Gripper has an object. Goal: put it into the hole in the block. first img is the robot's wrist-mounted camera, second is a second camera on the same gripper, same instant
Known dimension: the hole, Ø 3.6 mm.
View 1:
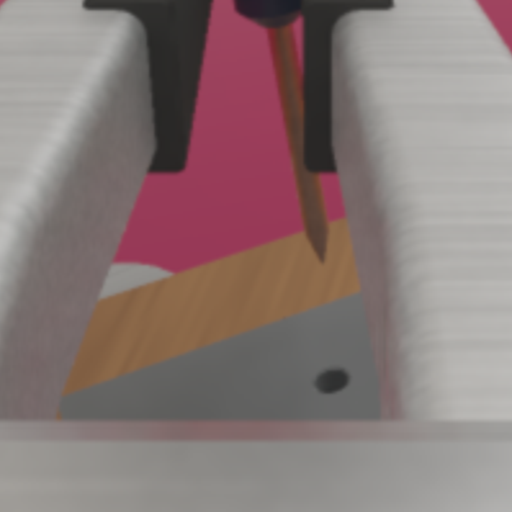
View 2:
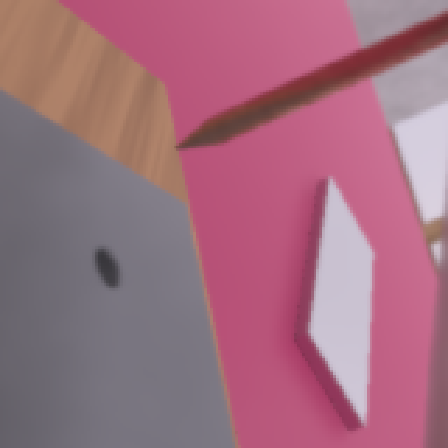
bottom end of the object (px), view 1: (322, 262)
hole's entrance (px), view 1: (331, 379)
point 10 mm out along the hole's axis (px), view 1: (315, 298)
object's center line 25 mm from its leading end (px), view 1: (284, 55)
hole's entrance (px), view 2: (108, 267)
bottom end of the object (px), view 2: (176, 148)
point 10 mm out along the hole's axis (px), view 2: (211, 222)
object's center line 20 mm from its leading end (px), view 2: (372, 60)
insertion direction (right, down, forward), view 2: [-0.90, 0.41, 0.15]
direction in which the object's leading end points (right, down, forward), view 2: [-0.90, 0.41, 0.15]
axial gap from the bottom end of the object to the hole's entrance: 6.6 mm
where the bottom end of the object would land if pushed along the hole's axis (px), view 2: (115, 176)
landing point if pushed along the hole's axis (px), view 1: (332, 312)
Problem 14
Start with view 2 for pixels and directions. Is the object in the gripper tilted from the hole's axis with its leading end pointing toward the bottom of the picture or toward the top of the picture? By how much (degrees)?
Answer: 0°
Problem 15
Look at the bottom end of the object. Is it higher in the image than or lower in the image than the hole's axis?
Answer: higher
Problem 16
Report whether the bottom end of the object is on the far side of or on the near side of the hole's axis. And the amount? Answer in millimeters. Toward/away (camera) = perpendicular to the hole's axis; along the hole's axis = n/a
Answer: far side, 8.3 mm
